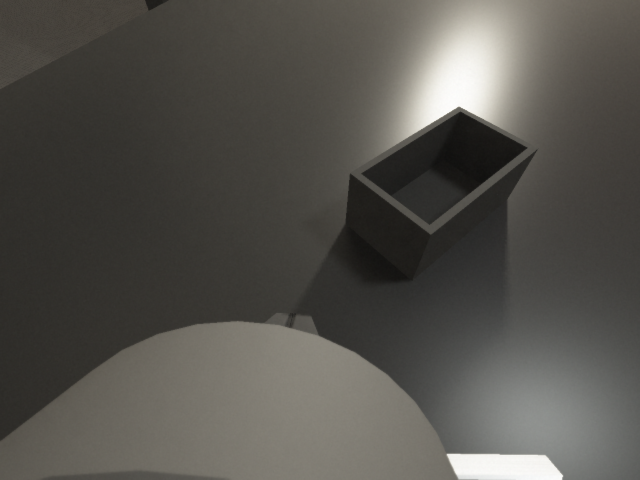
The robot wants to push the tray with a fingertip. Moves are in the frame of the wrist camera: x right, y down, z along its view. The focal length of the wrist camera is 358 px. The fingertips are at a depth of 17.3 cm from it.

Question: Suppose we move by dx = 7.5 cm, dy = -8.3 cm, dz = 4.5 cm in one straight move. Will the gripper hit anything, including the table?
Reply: Yes
